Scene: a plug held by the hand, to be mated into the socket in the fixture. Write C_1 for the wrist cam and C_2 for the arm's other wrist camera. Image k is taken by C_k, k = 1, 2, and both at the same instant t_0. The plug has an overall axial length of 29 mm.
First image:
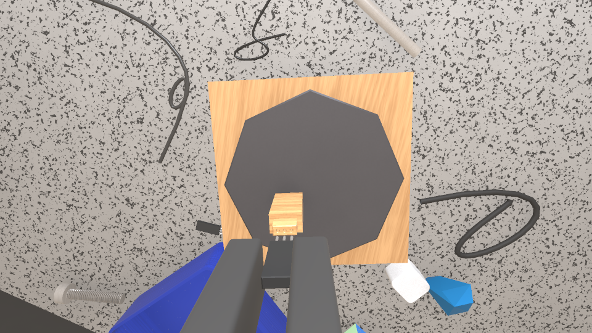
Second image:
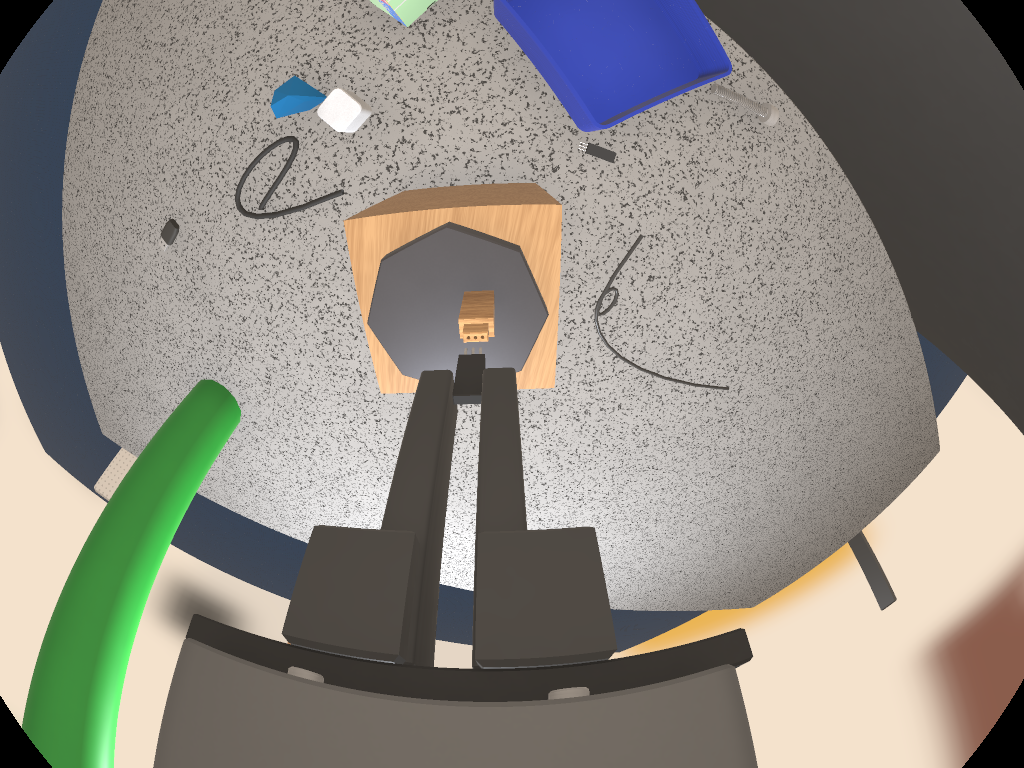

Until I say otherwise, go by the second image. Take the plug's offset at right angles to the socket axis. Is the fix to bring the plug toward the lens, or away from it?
Toward the lens, 0.7 mm.

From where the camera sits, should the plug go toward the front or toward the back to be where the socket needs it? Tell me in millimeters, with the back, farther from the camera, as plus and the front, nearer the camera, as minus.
-0.7 mm

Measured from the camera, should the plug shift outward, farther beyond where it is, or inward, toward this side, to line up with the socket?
Inward
